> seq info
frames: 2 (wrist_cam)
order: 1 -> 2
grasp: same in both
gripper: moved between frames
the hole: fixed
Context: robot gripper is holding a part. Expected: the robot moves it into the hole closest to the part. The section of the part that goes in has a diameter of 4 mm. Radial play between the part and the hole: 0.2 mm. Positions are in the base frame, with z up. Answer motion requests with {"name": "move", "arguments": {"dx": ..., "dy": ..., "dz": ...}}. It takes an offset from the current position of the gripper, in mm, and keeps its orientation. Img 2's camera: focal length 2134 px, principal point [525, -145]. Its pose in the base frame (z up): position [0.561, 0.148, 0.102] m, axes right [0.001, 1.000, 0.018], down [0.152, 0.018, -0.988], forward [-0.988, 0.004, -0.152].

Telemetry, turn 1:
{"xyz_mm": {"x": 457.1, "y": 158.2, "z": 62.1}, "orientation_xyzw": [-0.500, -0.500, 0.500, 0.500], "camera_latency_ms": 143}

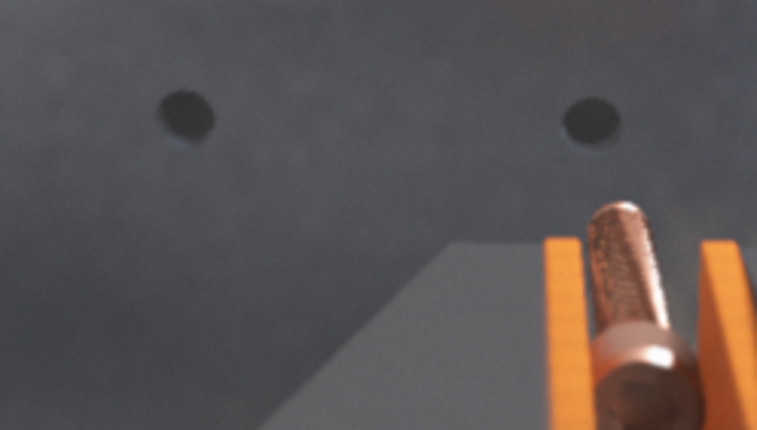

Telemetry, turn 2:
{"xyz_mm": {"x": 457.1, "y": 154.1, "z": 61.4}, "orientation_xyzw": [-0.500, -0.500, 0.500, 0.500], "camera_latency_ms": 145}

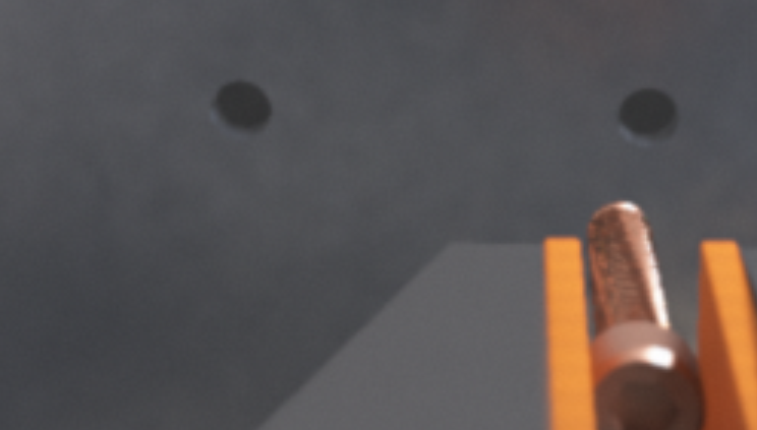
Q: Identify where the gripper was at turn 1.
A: {"x": 457.1, "y": 158.2, "z": 62.1}
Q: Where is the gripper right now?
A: {"x": 457.1, "y": 154.1, "z": 61.4}
